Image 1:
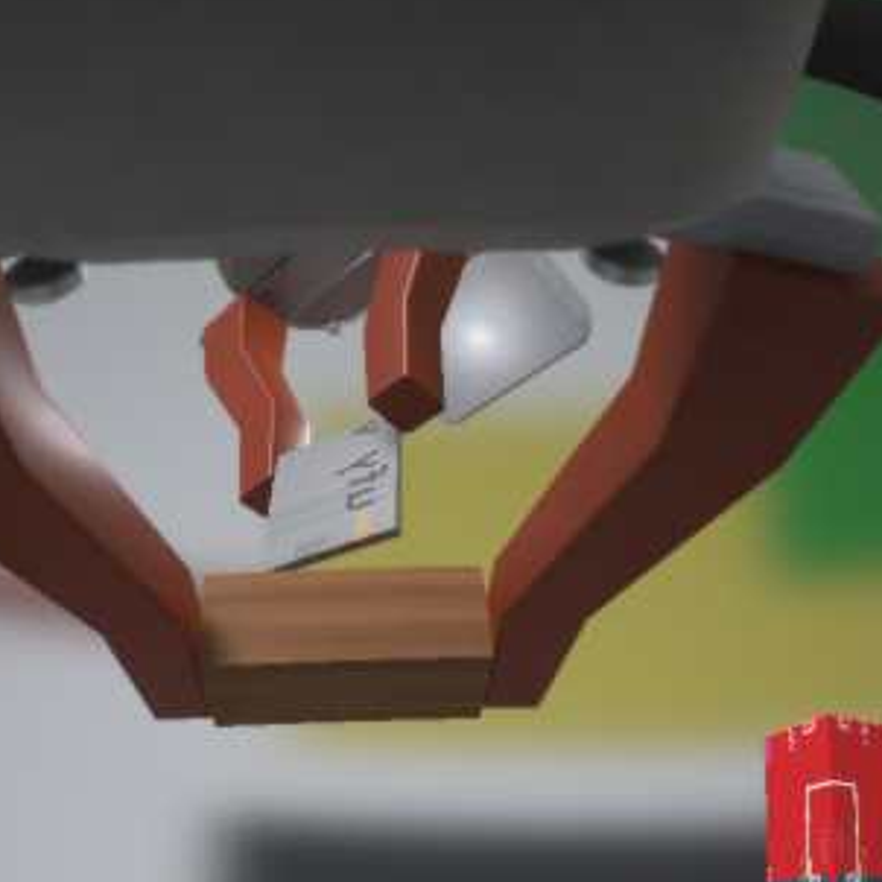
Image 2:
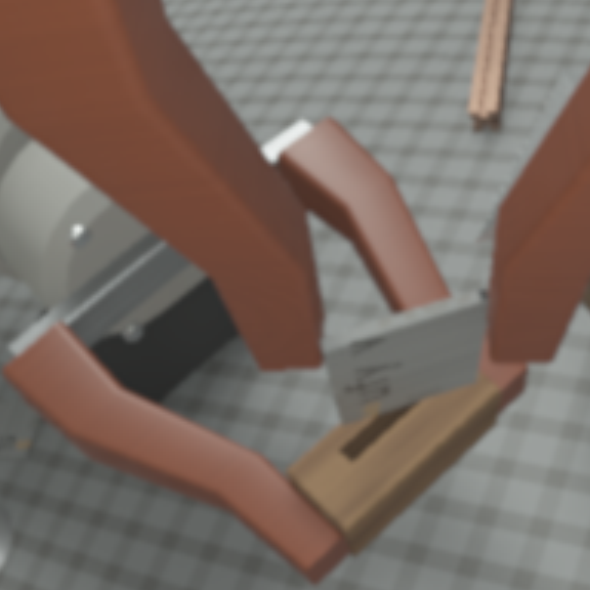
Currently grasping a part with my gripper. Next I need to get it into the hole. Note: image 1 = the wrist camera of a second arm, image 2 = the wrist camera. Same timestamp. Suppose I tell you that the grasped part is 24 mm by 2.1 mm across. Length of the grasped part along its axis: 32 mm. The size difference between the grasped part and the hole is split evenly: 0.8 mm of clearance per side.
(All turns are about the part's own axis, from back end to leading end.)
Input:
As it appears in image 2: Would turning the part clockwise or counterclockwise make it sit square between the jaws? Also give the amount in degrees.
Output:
Clockwise, 17 degrees

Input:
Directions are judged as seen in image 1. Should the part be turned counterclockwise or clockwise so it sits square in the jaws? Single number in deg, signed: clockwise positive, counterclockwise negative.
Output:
-17

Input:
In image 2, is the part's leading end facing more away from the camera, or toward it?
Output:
Away

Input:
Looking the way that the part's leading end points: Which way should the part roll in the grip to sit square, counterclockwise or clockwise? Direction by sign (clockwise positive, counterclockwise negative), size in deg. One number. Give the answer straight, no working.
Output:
+17

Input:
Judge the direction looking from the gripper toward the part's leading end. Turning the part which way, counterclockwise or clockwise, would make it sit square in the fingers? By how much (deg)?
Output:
Clockwise, 17 degrees
